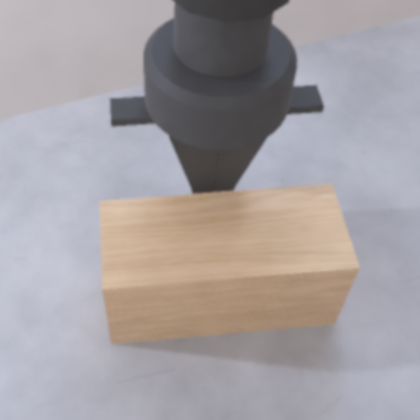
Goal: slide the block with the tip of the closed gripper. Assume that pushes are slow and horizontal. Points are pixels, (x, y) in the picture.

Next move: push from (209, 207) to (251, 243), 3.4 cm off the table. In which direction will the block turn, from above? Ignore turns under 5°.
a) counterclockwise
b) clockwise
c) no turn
b
